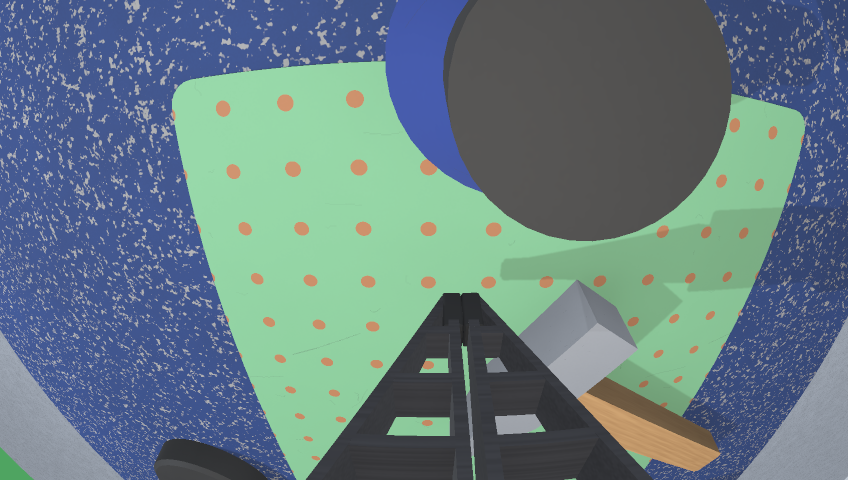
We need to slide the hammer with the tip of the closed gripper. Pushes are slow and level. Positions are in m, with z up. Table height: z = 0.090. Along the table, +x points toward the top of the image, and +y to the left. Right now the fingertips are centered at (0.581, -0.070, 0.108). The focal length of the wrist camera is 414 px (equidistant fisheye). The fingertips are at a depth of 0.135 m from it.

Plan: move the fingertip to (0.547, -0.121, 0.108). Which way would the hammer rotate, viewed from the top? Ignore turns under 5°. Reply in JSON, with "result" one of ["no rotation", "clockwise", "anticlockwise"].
{"result": "clockwise"}
